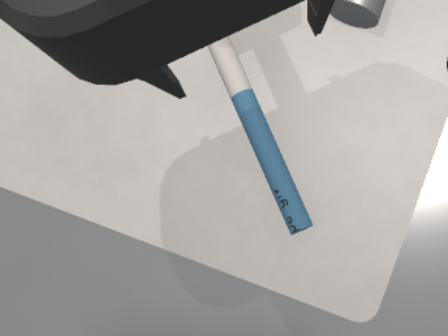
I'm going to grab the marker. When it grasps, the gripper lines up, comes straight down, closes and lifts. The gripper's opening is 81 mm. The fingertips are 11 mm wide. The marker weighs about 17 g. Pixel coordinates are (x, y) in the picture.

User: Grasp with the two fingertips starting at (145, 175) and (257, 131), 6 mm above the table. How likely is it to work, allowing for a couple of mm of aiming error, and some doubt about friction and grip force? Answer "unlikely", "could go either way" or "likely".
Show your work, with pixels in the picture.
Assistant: Way in: a finger hits the marker at (256, 128).
Answer: unlikely
